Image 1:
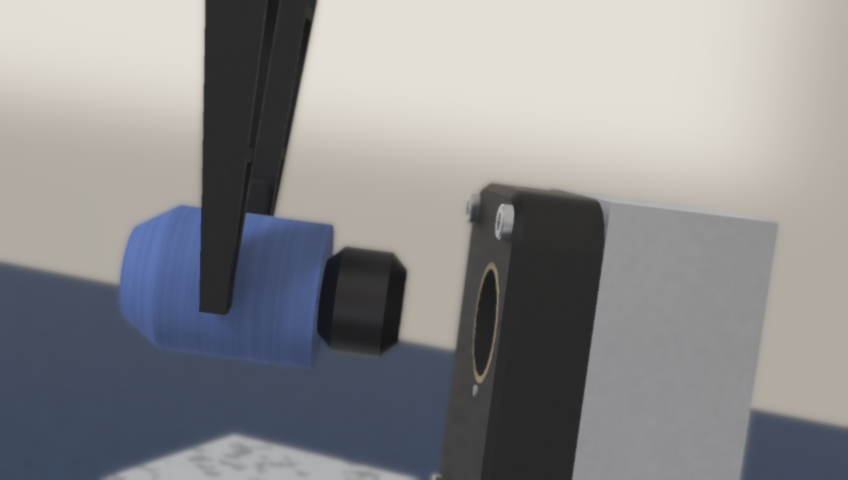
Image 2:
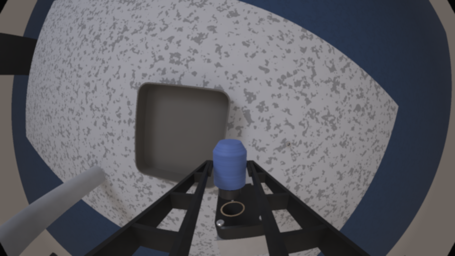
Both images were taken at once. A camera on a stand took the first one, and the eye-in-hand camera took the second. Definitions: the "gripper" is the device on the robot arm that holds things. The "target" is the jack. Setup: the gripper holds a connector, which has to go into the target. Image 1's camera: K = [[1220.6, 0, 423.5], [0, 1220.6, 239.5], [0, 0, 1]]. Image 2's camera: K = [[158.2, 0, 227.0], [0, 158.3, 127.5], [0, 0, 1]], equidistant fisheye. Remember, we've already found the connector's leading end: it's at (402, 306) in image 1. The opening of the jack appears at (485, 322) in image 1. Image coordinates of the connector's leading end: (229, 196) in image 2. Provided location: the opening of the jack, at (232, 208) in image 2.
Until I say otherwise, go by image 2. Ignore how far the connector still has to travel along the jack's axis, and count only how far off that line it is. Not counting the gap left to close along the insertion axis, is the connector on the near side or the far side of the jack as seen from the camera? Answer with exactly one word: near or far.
near
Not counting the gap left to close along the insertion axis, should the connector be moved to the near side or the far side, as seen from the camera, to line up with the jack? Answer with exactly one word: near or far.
far
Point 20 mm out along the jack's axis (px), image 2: (229, 190)
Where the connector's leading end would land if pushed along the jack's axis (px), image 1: (486, 316)
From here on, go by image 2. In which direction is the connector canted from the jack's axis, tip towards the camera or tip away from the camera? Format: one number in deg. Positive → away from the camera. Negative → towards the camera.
1
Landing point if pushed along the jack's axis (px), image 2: (231, 209)
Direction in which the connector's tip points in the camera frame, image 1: [0.99, 0.13, -0.01]
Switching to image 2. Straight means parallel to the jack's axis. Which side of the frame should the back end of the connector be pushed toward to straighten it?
Left
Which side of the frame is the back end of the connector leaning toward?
Right
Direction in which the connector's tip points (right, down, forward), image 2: [0.00, 0.99, 0.17]
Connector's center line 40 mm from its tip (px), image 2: (229, 151)
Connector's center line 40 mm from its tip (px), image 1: (175, 276)
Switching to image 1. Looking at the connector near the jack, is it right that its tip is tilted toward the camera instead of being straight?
Yes
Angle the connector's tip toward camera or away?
away
